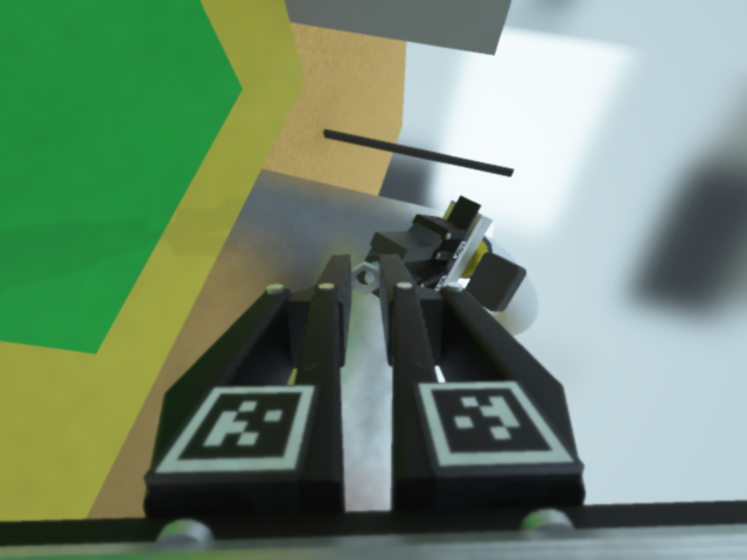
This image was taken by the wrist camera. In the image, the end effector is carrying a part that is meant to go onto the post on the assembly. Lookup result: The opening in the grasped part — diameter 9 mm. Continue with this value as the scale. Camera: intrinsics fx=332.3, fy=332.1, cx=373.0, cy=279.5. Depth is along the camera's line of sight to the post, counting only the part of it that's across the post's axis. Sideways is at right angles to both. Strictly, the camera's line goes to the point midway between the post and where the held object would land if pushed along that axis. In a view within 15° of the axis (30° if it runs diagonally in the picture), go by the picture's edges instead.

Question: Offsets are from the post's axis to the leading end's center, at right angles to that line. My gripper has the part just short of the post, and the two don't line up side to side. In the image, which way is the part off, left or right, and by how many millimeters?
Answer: Left, 3.5 mm

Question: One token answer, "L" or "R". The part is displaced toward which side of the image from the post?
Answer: L

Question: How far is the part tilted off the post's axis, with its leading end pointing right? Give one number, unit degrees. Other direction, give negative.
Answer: -7

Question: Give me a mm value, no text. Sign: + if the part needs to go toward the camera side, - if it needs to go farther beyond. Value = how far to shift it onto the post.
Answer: -1.7
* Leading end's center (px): (365, 275)
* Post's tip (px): (372, 277)
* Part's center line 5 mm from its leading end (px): (365, 278)
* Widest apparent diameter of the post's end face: 15 px
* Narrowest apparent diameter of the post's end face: 14 px
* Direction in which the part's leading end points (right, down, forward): [-0.03, -0.30, 0.95]
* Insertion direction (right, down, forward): [0.10, -0.29, 0.95]
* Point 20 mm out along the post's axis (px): (367, 290)
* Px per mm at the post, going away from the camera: 1.9
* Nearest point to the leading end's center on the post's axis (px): (370, 281)
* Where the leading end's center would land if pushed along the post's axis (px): (367, 272)
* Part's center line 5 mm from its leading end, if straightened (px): (363, 278)
